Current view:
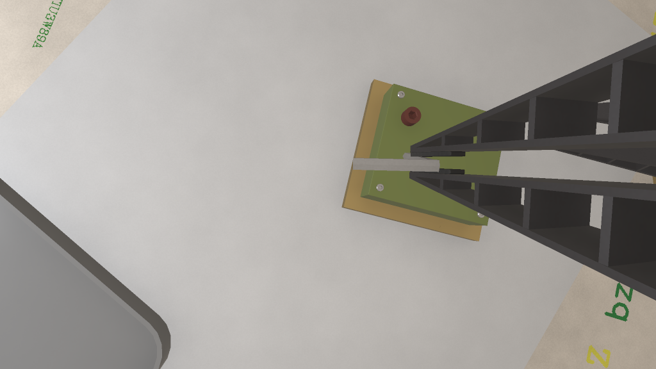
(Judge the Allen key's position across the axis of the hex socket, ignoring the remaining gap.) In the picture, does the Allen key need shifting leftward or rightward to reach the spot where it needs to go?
It needs shifting rightward.

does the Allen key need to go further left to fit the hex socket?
no

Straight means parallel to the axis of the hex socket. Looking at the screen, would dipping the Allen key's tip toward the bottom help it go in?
Yes

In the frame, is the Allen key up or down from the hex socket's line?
It's down from the line in the frame.

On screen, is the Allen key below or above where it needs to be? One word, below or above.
below

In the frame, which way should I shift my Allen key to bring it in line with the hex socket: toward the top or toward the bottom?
top

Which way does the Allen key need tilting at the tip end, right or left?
Left

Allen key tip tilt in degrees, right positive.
13.9

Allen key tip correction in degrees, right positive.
-13.9
